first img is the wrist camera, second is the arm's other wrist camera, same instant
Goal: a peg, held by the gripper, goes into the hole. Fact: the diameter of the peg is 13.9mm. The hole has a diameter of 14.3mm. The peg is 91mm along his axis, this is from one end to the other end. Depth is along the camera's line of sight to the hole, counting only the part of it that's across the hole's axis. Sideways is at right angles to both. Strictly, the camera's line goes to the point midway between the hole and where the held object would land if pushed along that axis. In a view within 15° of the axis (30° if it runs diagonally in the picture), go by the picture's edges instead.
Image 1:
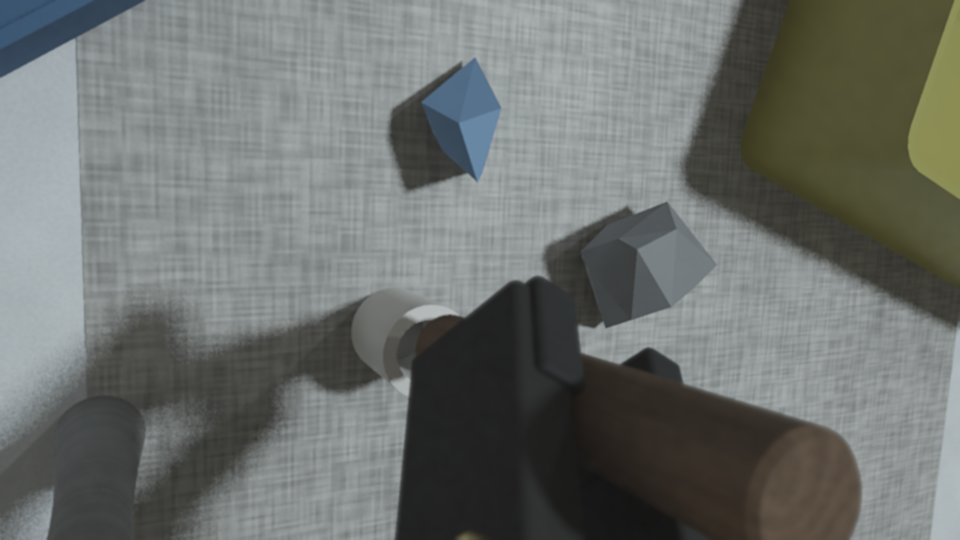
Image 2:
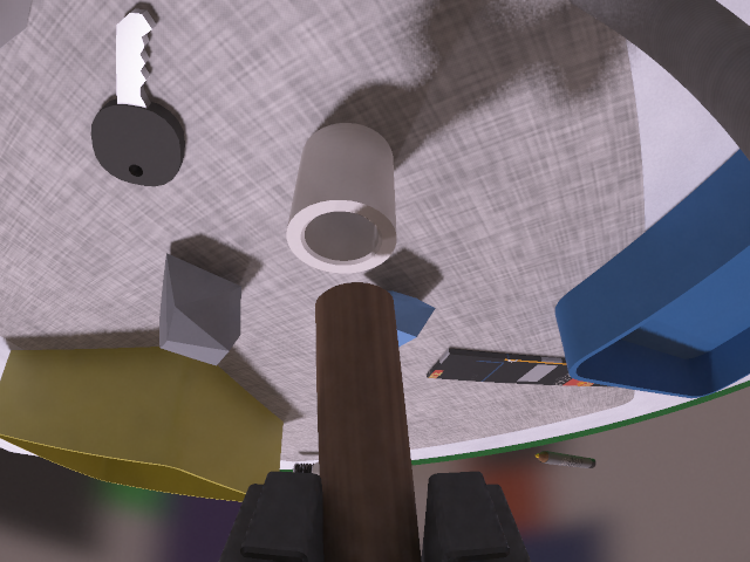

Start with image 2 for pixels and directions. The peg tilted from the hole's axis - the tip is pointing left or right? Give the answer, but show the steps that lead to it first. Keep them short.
Tip at x=354, y=300
30 mm back along its center line: x=365, y=471
If it were straight, that would be at x=349, y=470
The difference has a component of 16.3 px right
At about 6.73 px/mm, that's 16.3 / 6.73 = 2.4 mm
Its tail end leans asin(2.4 / 30) = 5° that way, so its tip points left
Final answer: Left
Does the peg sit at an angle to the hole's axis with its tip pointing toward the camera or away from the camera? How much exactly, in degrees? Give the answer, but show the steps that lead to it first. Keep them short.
Tip at x=354, y=300
30 mm back along its center line: x=365, y=471
If it were straight, that would be at x=349, y=470
The difference has a component of 1.5 px away from the camera
At about 1.17 px/mm, that's 1.5 / 1.17 = 1.3 mm
Its tail end leans asin(1.3 / 30) = 2° that way, so its tip points toward the camera
Final answer: 2° toward
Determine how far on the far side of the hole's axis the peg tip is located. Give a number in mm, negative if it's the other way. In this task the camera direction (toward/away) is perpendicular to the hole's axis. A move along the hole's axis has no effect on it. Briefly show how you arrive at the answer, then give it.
Image 2: tip at x=354, y=300, hole at x=341, y=240
Image 1: tip at x=446, y=347, hole at x=428, y=352
Let g be the gap along the axis, d the offset away from image 2's camera, and s the offset to the right in image 2
s ≈ 2.9 mm
In image 2 it looks 10.6 mm out along the axis: 0.75 g + 0.66 d - 0.02 s = 10.6
In image 1 it looks -2.7 mm across the axis (down is positive): -1.0 d - 0.01 s = -2.7
Solving: g = 11.9 mm, d = 2.7 mm
Final answer: +2.7
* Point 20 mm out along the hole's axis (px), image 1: x=467, y=376
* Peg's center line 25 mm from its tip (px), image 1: x=498, y=370
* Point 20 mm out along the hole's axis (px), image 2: x=335, y=333
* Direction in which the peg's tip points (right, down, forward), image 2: [-0.08, -0.84, 0.54]
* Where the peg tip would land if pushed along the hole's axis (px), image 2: x=356, y=249
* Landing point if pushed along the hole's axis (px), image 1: x=425, y=335
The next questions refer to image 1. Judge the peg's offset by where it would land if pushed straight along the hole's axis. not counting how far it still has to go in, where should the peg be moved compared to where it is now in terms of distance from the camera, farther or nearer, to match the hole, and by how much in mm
farther, 2.8 mm
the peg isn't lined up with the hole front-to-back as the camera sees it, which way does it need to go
back, away from the camera
